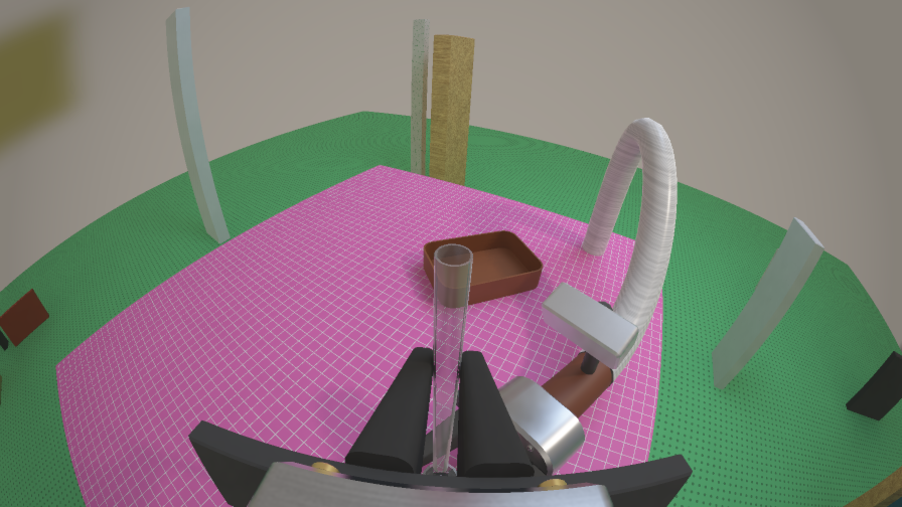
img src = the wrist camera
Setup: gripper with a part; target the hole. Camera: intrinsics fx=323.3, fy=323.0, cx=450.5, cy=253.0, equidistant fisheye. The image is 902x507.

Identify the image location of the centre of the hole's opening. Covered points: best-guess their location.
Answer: (440, 478)
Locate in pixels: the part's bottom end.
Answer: (440, 466)
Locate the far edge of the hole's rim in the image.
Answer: (441, 464)
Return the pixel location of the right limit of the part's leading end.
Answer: (447, 466)
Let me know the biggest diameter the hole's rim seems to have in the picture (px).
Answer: 32 px
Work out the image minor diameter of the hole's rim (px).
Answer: 29 px
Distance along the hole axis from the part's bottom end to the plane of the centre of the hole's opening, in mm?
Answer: Unclear from nearly end-on: about 0 to 4 mm. A look from the side would help.
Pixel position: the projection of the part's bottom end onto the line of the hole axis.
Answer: (440, 478)
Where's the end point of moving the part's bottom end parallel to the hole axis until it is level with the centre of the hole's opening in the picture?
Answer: (440, 466)
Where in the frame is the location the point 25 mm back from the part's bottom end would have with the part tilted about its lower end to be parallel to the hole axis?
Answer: (441, 452)
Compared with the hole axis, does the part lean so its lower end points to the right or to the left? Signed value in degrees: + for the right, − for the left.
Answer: 0
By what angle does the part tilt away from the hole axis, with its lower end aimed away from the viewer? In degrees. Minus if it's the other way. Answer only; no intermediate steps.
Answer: 0
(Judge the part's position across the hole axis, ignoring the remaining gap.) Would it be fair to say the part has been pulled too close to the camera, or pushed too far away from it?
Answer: pushed
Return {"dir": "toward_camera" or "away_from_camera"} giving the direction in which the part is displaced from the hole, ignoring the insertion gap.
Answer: {"dir": "away_from_camera"}
